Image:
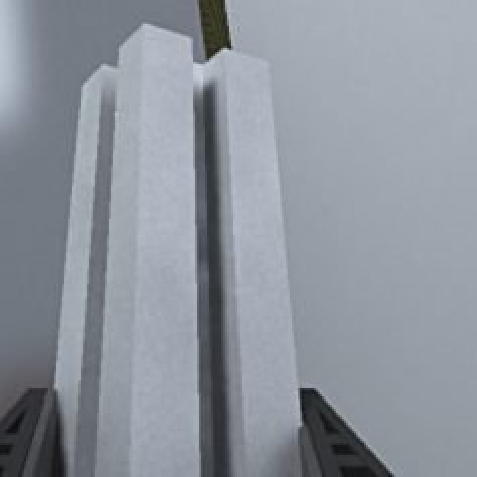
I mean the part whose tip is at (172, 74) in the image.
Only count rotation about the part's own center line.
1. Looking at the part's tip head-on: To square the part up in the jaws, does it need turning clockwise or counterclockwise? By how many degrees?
30° clockwise
